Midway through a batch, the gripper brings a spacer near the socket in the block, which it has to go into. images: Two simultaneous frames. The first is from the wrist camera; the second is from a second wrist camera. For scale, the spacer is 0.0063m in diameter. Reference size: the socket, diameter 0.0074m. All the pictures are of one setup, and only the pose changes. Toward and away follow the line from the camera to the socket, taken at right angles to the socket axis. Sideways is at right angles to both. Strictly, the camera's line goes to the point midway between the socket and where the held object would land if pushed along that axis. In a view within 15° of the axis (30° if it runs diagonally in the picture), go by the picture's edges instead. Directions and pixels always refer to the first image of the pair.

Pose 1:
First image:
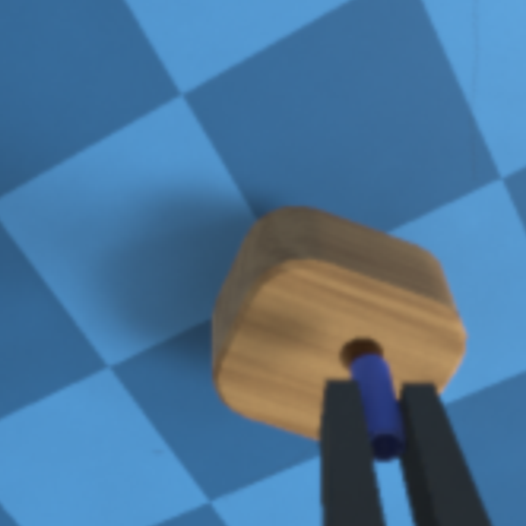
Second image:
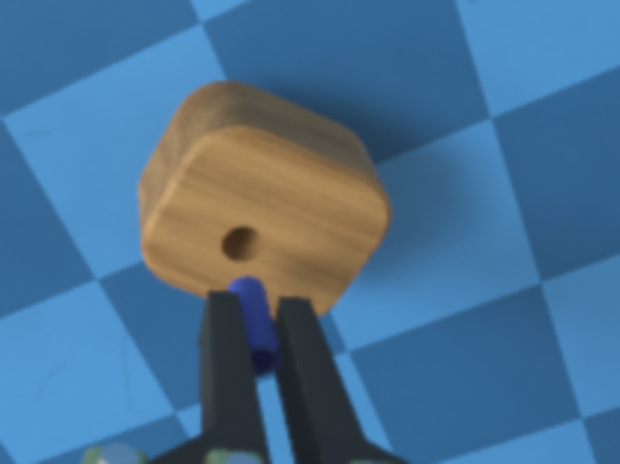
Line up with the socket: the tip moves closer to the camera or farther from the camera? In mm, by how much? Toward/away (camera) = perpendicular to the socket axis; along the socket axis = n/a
3.3 mm farther
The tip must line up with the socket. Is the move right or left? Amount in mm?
0.8 mm left
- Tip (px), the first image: (369, 371)
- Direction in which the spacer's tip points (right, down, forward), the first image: [0.04, -0.57, 0.82]

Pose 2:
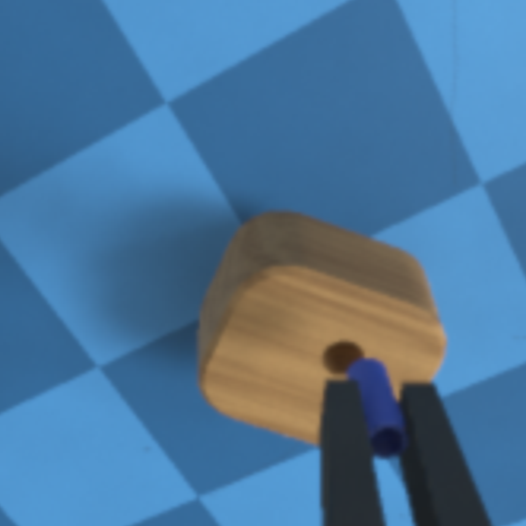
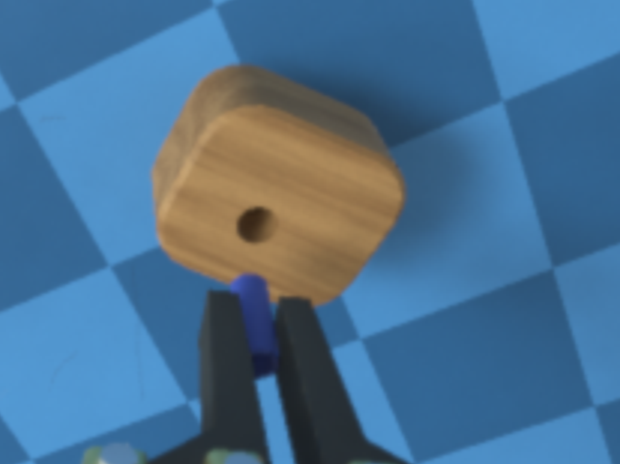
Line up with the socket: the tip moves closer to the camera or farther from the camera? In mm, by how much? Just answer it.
4.8 mm farther
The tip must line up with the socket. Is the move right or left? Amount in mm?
3.3 mm left
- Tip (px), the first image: (366, 375)
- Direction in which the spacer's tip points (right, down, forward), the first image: [0.02, -0.50, 0.86]

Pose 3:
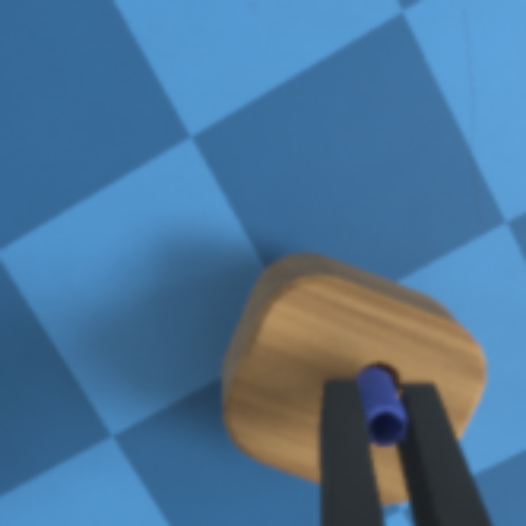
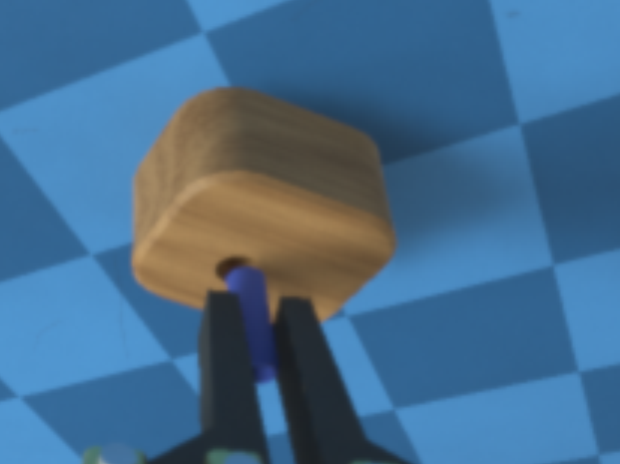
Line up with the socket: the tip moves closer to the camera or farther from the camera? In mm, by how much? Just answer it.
0.7 mm farther
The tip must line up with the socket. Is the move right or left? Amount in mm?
1.1 mm right
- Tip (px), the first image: (371, 386)
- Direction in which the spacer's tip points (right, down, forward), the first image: [0.09, -0.29, 0.95]
